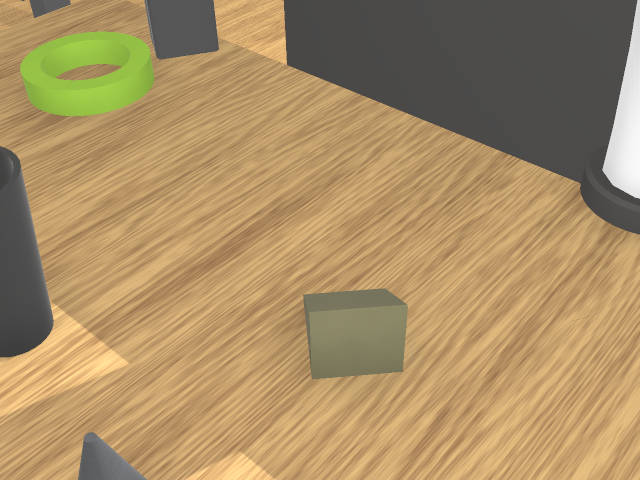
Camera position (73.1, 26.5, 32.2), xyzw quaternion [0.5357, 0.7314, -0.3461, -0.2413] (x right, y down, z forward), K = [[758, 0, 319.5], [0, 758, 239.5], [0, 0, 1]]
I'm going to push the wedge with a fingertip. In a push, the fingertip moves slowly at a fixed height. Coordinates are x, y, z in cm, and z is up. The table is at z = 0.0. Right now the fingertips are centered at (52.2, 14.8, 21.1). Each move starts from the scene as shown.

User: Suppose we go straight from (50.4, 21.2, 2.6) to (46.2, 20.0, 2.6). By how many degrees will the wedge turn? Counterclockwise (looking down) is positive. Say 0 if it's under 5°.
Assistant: 12

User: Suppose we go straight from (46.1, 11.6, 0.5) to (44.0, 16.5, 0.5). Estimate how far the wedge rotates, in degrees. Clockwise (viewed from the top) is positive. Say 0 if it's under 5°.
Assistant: 20

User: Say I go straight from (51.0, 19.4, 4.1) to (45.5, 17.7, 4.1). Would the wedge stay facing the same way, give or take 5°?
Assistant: No

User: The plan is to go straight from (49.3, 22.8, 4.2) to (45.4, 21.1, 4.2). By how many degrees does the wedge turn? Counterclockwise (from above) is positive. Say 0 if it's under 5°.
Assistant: 24
